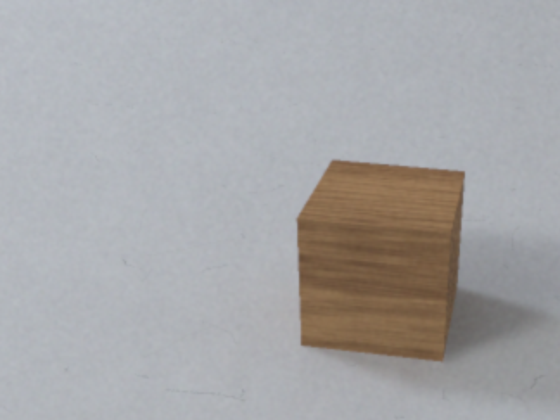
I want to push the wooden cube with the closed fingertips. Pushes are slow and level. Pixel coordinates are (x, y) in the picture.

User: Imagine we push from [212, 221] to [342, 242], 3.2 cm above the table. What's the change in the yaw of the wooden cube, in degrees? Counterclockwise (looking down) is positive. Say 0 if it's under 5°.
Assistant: 0
